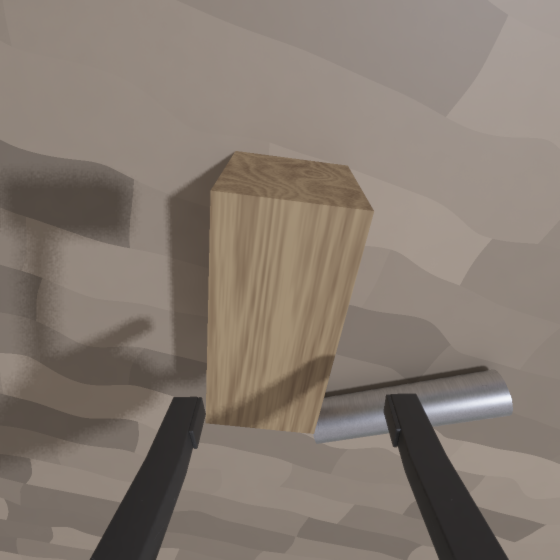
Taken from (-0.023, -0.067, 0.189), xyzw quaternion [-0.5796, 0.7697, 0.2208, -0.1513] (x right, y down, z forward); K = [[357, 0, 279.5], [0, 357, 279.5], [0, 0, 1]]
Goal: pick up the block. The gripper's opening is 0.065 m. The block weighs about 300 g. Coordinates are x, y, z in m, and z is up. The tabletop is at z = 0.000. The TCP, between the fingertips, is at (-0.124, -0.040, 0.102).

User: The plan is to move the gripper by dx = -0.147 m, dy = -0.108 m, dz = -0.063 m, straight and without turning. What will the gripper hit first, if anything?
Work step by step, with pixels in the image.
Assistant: Path of the gripper's tip: (293, 404) to (508, 444)
Height above the table: 0.102 m to 0.039 m
Nothing is in the way.
Answer: Nothing

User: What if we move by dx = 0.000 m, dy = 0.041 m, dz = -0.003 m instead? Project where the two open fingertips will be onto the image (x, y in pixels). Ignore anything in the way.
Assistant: (108, 416) and (274, 414)

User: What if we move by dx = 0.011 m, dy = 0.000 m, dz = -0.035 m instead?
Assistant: (211, 322) and (362, 319)
